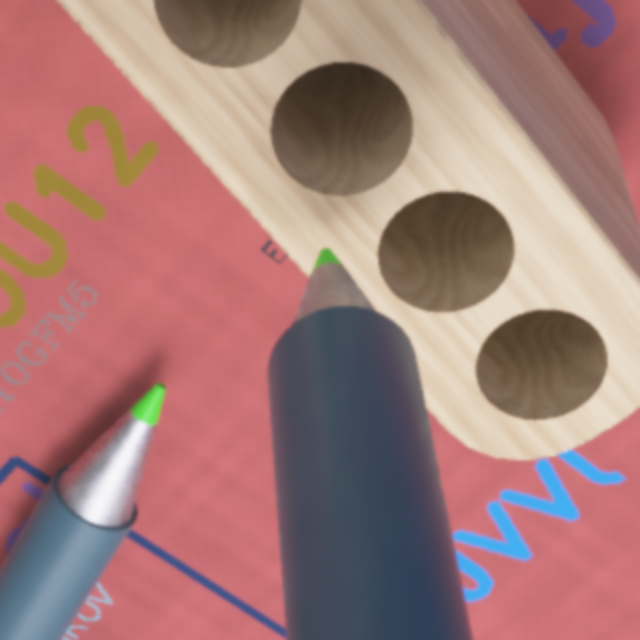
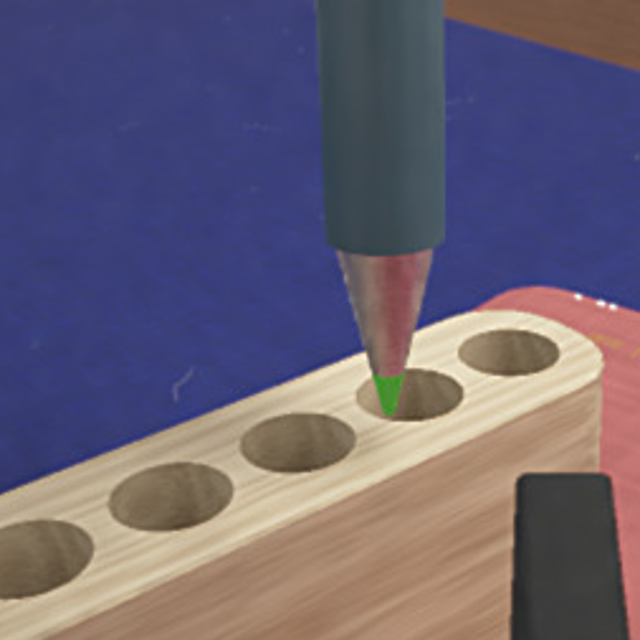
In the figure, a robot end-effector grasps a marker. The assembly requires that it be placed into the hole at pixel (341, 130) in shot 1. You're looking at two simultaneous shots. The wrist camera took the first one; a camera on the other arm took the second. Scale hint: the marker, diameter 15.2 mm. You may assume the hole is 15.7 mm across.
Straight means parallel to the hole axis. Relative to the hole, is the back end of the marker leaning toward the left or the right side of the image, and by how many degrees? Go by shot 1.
Toward the right side, 4 degrees

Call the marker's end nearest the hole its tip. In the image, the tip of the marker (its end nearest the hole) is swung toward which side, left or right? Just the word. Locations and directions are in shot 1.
left

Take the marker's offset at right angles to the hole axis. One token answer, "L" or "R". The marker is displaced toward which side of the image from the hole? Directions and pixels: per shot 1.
L

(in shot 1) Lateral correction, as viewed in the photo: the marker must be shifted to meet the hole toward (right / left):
Right

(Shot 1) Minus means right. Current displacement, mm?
1.7 mm

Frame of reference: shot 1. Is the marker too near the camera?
No
